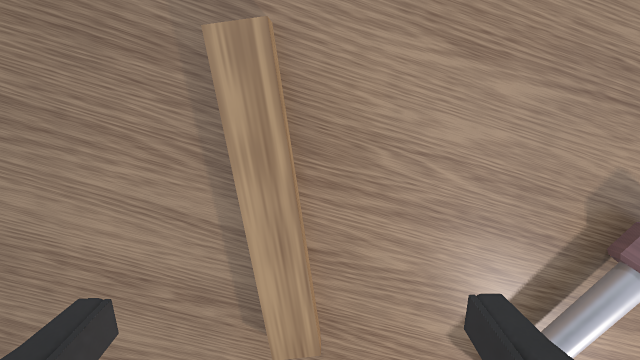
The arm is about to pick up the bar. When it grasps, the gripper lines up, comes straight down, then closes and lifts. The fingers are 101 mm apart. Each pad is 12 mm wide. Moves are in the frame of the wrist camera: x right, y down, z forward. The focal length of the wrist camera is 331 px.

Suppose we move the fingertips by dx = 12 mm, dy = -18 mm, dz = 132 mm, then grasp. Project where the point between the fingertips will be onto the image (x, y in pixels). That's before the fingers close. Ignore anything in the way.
(325, 209)

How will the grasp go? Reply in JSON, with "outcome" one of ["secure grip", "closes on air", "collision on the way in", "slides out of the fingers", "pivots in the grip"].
{"outcome": "collision on the way in"}

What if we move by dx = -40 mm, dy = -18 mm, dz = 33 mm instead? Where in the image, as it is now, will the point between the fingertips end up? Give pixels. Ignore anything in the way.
(196, 232)

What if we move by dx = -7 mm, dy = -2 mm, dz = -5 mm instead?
(263, 314)

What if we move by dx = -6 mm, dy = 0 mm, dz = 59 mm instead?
(290, 262)
